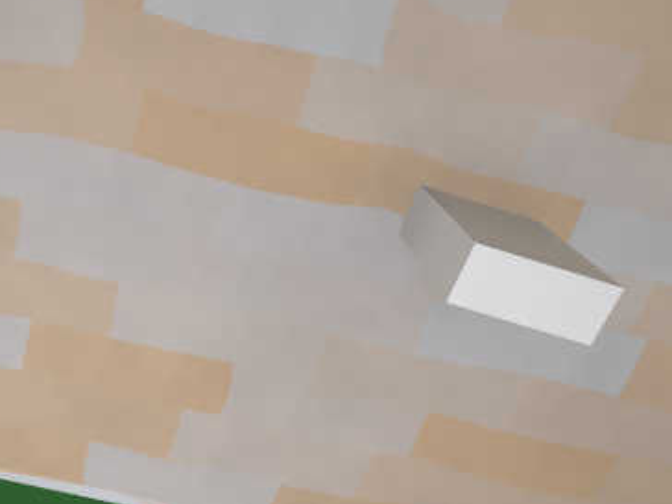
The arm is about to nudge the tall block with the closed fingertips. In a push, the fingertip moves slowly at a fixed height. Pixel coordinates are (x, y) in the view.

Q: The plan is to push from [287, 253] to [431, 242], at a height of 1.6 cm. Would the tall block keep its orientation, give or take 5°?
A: Yes.
